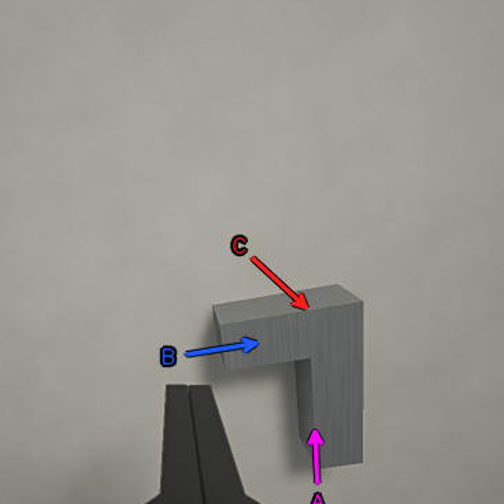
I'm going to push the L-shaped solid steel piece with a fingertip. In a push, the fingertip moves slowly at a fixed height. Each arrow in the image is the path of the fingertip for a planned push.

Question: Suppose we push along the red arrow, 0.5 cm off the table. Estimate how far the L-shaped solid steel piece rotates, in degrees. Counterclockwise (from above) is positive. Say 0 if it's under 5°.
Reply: -11
